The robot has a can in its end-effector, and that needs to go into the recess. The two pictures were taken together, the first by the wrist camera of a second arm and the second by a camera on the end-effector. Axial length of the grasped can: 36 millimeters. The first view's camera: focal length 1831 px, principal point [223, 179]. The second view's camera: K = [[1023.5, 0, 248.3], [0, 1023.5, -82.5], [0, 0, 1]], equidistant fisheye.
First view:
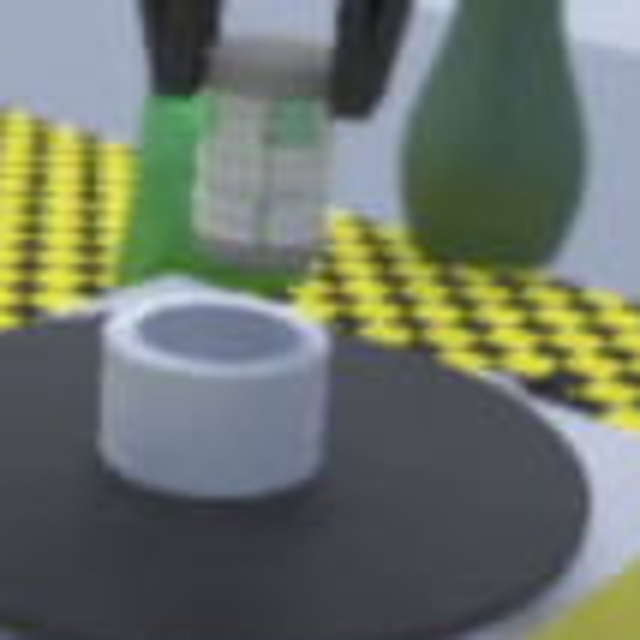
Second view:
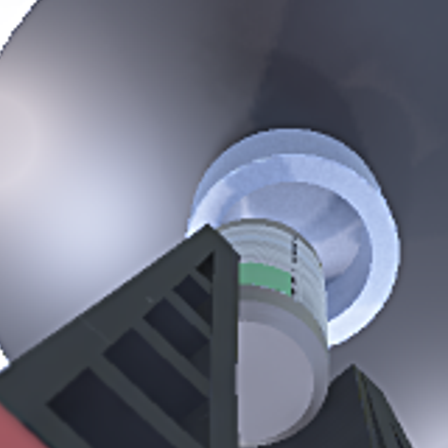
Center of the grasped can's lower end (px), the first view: [257, 258]
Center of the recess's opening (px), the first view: [217, 332]
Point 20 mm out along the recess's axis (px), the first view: [225, 216]
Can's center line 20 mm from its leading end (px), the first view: [267, 139]
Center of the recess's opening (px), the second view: [292, 257]
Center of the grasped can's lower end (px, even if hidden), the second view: [255, 277]
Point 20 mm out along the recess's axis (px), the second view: [296, 300]
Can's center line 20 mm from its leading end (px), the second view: [248, 331]
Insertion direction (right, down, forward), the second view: [0.01, -0.01, 1.00]
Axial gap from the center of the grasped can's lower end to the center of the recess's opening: 12 mm
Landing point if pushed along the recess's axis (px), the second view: [255, 252]
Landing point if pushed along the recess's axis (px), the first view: [252, 328]
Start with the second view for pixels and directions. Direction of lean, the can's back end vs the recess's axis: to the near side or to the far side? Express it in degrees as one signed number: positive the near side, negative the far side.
-2
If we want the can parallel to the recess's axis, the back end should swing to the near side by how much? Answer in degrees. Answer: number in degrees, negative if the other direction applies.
2
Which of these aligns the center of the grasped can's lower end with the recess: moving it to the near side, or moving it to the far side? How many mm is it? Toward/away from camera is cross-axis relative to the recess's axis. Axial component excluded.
Far side, 1 mm
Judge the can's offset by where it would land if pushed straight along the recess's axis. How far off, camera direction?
1 mm too close to the camera.
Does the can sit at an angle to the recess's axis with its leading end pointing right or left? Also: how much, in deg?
Right, 3 degrees
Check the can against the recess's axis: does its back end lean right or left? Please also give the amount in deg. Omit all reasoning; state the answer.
Left, 3 degrees
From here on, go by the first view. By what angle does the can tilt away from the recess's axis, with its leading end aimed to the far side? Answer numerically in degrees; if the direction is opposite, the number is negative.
-3
